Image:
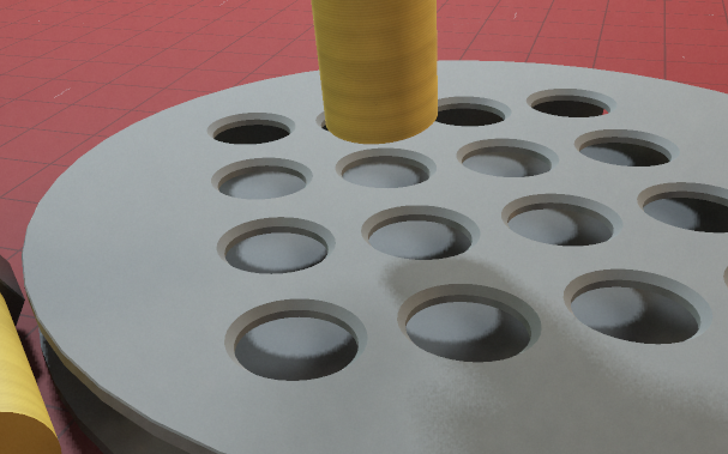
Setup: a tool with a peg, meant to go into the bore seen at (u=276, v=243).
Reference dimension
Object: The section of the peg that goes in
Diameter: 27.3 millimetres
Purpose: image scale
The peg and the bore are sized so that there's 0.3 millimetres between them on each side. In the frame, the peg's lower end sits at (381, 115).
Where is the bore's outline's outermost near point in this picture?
(273, 270)
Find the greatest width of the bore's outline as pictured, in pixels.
104
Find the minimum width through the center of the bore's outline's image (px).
49
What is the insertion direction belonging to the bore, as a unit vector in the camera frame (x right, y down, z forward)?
[0.04, 0.81, 0.58]
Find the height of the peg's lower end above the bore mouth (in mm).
32.8
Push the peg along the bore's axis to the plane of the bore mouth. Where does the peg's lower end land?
(377, 235)
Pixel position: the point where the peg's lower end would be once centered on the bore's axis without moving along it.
(269, 123)
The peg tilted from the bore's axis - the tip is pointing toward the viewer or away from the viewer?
Away
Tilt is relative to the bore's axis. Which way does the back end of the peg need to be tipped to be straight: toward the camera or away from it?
The back end needs to be tipped away from the camera.
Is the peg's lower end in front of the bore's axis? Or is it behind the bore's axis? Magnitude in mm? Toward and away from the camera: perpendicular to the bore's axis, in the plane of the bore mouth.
3.6 mm behind
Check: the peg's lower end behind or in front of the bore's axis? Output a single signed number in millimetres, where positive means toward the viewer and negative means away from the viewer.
-3.6
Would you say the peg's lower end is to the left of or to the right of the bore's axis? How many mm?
27.1 mm right
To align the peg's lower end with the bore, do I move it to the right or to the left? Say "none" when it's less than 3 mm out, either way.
Left
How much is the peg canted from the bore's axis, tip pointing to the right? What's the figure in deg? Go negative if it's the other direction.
5.6
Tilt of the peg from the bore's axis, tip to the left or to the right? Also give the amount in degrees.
5.6 deg right
